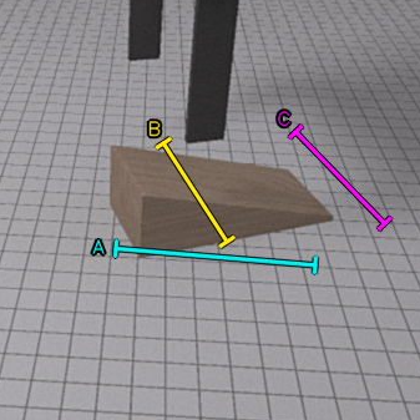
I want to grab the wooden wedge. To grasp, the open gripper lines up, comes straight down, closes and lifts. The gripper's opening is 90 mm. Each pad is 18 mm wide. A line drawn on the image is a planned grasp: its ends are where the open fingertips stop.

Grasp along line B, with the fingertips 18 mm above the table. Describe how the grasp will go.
It's held firmly, and lifts cleanly.
